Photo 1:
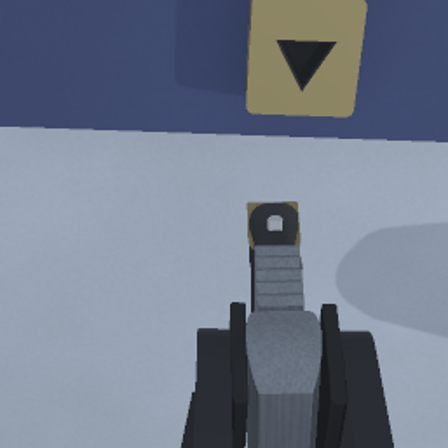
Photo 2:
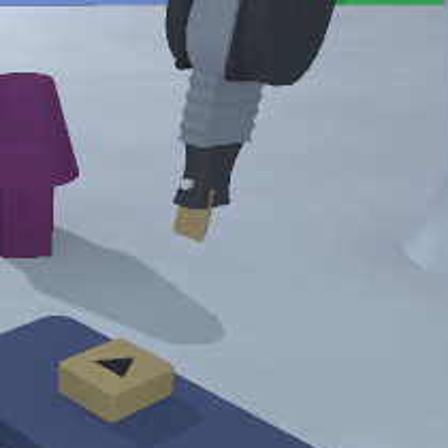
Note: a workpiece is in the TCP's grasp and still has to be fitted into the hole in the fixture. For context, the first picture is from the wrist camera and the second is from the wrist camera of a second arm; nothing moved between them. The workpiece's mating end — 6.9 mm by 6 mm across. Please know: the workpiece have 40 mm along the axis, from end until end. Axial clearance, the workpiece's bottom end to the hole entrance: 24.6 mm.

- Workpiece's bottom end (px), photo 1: (271, 213)
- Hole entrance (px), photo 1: (304, 58)
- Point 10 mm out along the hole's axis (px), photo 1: (309, 85)
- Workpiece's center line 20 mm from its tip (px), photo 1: (277, 309)
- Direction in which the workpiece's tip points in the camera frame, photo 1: [0.00, -0.74, 0.67]
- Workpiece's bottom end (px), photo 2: (194, 236)
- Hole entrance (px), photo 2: (116, 365)
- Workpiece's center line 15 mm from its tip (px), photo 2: (212, 149)
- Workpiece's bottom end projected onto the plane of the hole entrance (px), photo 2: (177, 355)
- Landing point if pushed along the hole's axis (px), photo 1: (265, 135)
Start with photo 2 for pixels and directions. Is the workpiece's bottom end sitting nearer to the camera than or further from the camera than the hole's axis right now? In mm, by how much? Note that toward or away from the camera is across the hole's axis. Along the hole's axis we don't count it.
6.1 mm further
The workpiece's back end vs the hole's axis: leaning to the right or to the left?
Right
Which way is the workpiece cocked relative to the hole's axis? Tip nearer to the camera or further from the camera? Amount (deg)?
5.8° nearer
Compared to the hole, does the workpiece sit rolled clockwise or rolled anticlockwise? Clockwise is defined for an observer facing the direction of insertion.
Anticlockwise
